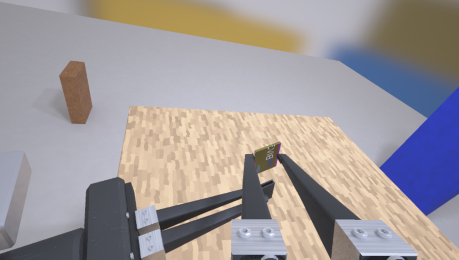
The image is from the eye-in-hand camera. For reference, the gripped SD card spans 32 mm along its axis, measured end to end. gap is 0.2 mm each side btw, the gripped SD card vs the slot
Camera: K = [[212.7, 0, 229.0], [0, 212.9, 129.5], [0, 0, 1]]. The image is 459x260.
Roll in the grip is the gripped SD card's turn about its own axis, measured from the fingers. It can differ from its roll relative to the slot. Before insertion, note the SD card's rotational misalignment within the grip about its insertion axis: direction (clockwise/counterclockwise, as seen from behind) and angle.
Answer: Counterclockwise, 25.2°
